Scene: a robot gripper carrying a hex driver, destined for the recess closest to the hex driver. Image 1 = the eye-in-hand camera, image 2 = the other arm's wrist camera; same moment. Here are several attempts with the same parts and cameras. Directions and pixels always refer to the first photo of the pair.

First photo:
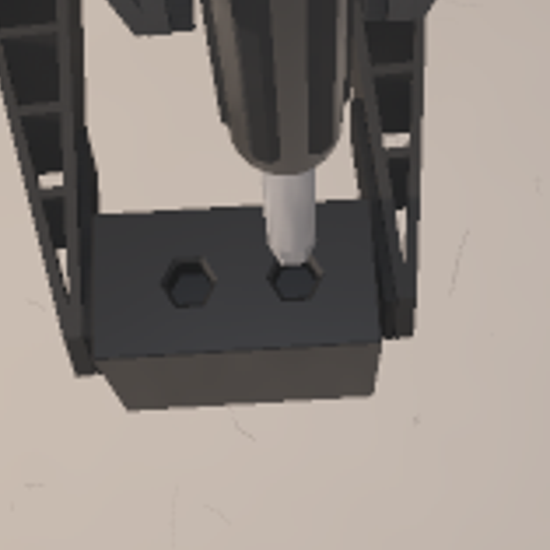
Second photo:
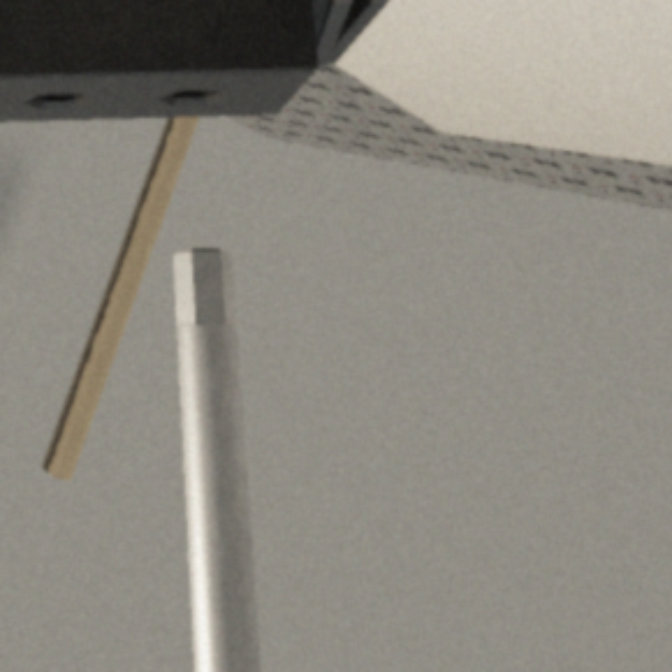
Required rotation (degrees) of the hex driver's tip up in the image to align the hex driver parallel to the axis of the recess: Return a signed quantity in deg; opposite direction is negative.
0

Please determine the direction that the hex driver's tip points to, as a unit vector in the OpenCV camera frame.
[0.02, 0.42, 0.91]

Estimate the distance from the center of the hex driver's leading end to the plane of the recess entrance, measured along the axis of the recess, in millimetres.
22 mm

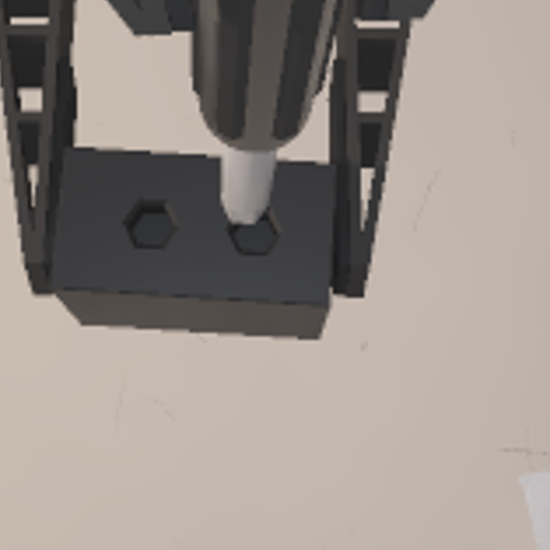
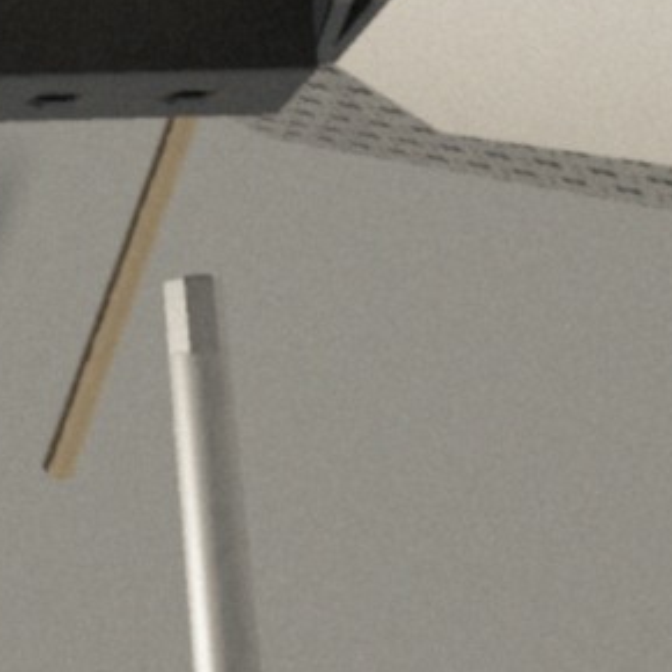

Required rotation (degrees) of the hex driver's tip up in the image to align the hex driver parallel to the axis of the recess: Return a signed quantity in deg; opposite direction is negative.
2

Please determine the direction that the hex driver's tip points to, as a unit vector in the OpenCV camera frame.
[-0.05, 0.37, 0.93]

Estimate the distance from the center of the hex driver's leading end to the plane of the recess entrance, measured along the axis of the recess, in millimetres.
25 mm
